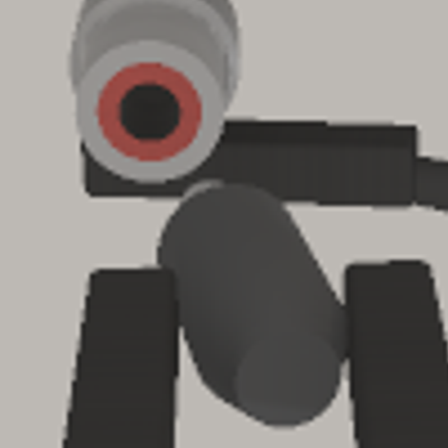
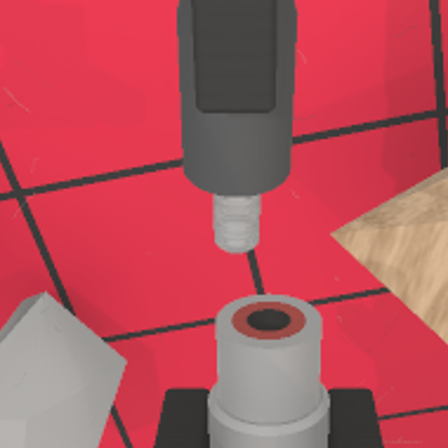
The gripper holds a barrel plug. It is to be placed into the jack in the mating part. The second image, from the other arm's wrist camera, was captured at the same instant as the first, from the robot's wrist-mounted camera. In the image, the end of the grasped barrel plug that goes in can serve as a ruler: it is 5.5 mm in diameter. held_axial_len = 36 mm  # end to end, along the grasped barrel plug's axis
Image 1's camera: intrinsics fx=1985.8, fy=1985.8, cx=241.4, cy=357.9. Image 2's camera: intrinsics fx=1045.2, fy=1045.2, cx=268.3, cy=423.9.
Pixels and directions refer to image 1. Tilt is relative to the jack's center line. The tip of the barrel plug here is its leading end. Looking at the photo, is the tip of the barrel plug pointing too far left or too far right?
It's pointing too far left.
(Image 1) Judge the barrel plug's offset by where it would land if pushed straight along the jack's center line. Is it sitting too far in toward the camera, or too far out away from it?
Too far out away from it
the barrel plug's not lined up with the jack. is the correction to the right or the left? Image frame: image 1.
to the left
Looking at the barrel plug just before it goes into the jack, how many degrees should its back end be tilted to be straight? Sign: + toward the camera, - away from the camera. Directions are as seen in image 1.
-2°
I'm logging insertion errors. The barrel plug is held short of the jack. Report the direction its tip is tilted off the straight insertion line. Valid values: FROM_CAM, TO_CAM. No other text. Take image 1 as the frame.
FROM_CAM
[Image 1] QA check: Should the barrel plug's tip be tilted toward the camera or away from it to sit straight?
The tip should be tilted 2° toward the camera.
